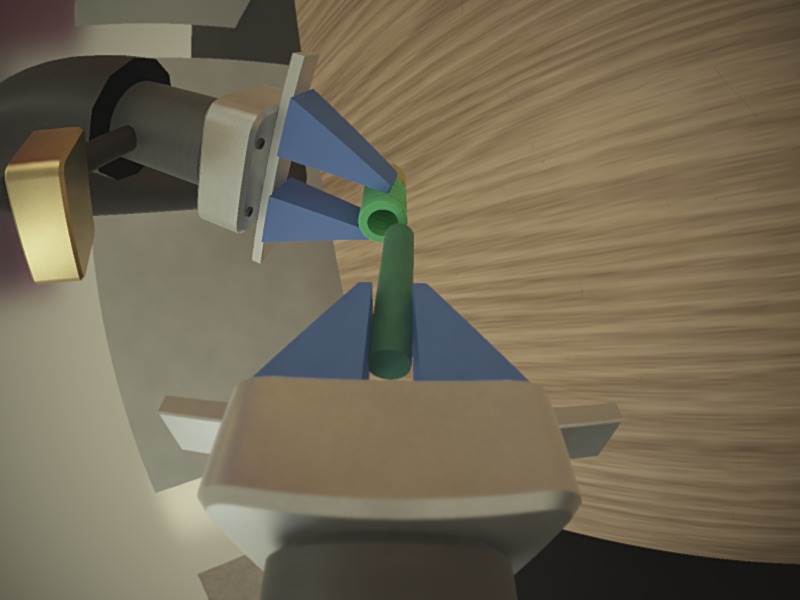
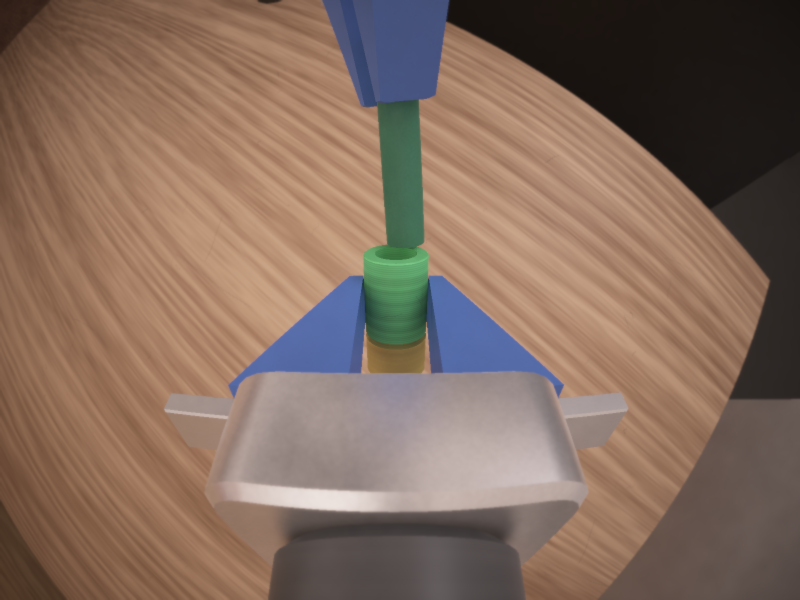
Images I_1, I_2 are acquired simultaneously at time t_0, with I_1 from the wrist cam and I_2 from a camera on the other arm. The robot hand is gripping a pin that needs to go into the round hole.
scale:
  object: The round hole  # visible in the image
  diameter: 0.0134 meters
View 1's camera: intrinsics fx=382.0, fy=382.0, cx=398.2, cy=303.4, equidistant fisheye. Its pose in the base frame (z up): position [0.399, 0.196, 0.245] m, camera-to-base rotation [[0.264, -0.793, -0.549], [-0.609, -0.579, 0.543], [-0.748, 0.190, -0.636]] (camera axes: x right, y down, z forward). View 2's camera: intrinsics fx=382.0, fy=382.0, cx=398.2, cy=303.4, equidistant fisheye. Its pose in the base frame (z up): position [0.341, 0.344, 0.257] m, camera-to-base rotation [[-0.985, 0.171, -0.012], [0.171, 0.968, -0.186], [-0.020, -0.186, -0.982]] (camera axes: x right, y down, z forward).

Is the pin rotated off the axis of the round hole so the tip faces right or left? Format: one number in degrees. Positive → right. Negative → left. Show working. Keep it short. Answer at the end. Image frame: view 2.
Tip at [405, 241]
30 mm back along its center line: [400, 152]
If it were straight, that would be at [406, 151]
The difference has a component of 5.6 px left
At about 3.2 px/mm, that's 5.6 / 3.2 = 1.7 mm
Its back end leans asin(1.7 / 30) = 3° that way, so its tip points right
Answer: 3
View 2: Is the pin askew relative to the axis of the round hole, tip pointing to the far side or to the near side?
Far side
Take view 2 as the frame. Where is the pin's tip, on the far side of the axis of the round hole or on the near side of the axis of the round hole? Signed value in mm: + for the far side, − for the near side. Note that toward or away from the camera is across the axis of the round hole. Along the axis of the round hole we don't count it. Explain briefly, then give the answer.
View 2: tip at [405, 241], round hole at [395, 253]
View 1: tip at [399, 236], round hole at [382, 223]
Let g be the gap along the axis, d the offset away from view 2's camera, and s the offset to the right in view 2
s ≈ 3.2 mm
In view 2 it looks 4.0 mm out along the axis: 0.95 g + 0.31 d = 4.0
In view 1 it looks 7.4 mm across the axis (right is positive): 0.96 d - 0.28 s = 7.4
Solving: g = 1.4 mm, d = 8.6 mm
Answer: 8.6
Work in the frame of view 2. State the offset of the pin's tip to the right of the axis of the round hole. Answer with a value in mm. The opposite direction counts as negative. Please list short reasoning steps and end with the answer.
Tip at [405, 241], round hole at [395, 253]
Gap along the axis ≈ 1.4 mm
Pushed straight in, it lands at [405, 245]
Its miss has a component of 9.7 px right
Scale that way ≈ 3.07 px/mm
Offset = 9.7 / 3.07 = 3.2 mm
Answer: 3.2
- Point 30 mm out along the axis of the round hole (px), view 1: [380, 266]
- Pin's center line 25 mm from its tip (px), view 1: [396, 269]
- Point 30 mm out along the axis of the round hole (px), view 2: [396, 157]
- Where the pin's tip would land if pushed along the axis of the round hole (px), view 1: [399, 234]
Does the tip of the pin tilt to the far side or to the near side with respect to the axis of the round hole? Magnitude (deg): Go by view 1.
Far side, 4°
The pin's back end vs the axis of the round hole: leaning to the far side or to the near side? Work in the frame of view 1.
Near side
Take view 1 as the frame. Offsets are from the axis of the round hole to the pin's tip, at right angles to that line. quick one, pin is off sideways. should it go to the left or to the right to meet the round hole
to the left
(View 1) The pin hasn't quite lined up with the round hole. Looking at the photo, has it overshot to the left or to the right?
It has overshot to the right.
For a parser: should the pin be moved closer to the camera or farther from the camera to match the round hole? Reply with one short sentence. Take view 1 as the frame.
It should be moved closer to the camera.
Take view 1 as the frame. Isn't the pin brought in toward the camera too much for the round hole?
No
